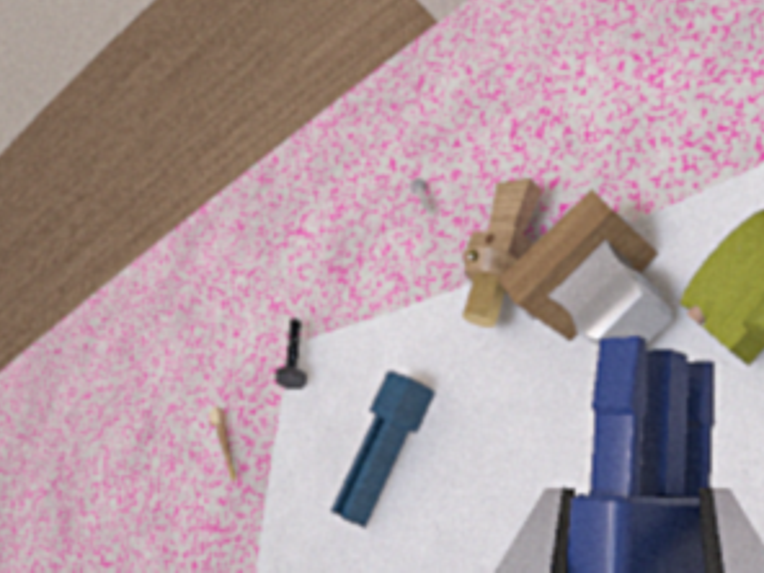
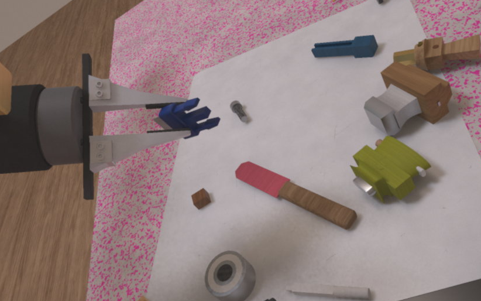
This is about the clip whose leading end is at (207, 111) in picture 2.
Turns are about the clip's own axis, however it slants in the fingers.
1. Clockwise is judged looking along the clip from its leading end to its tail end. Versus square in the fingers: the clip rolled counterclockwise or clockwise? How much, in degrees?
31° clockwise
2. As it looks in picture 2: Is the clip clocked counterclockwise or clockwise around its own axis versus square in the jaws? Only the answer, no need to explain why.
clockwise
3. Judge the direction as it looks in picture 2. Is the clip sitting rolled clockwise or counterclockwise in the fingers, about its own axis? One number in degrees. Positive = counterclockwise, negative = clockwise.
-31
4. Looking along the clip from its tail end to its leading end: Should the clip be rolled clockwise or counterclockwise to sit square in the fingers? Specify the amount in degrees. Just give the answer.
31° clockwise
